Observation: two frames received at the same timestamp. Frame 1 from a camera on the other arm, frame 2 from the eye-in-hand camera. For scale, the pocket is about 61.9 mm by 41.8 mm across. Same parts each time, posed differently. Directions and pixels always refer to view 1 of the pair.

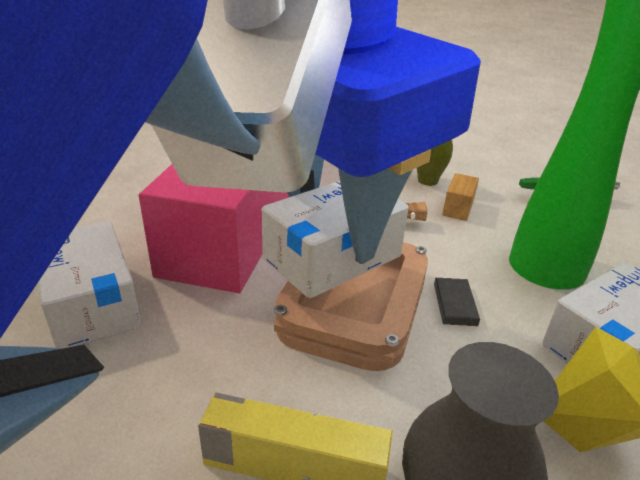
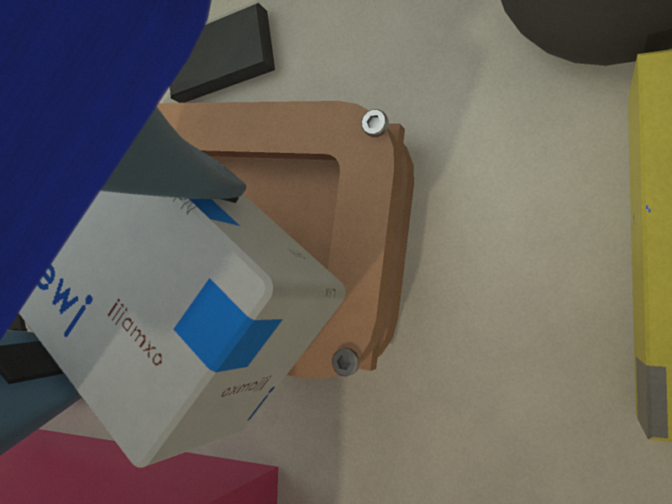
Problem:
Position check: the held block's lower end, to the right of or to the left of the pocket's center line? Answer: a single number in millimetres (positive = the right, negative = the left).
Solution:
-12
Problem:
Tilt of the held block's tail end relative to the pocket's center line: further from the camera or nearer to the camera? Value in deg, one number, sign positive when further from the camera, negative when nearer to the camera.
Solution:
+1
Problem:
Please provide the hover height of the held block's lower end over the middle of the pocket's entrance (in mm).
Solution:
16 mm

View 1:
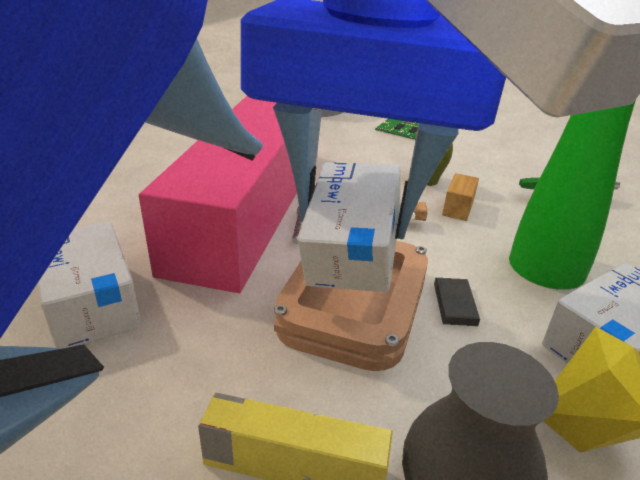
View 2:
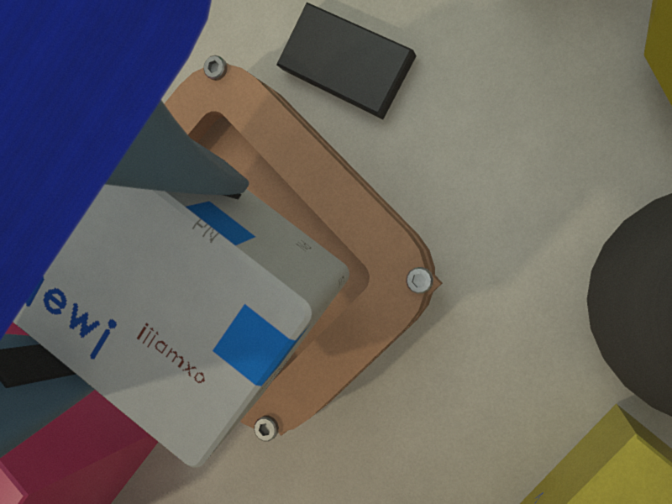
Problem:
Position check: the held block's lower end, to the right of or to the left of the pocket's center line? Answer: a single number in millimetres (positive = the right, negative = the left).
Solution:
-1
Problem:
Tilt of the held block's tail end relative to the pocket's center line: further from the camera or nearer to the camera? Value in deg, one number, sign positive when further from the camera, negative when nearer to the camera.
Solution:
-9
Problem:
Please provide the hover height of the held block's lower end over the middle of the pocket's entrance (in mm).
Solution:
21 mm

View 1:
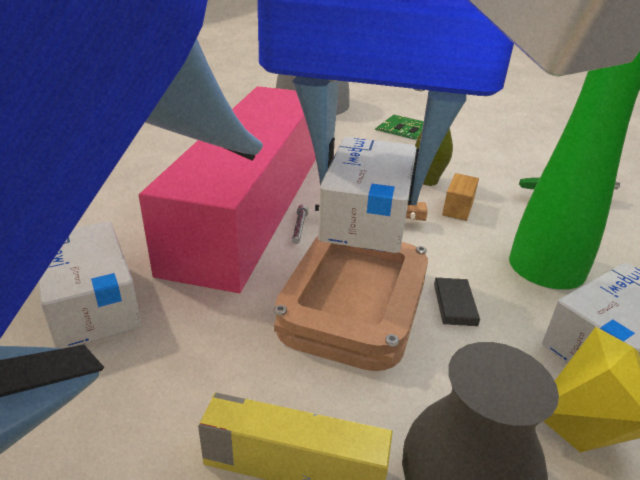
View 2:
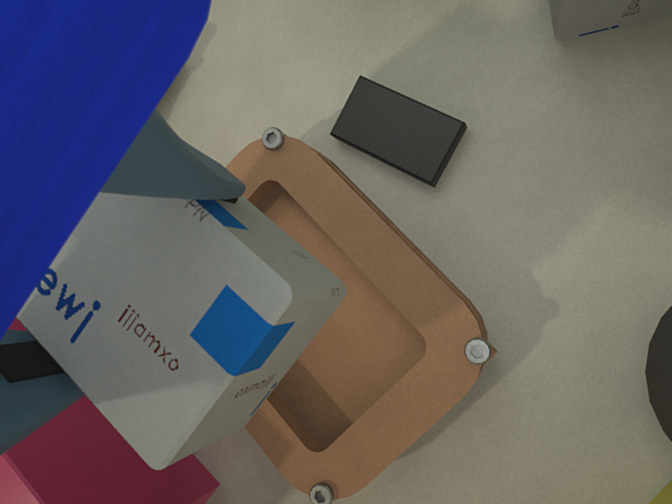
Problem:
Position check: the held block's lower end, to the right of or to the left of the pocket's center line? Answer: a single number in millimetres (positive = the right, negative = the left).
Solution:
+3
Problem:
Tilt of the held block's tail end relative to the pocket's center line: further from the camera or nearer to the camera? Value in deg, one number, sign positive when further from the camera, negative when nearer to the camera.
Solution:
0
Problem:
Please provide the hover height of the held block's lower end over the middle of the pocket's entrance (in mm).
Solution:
29 mm
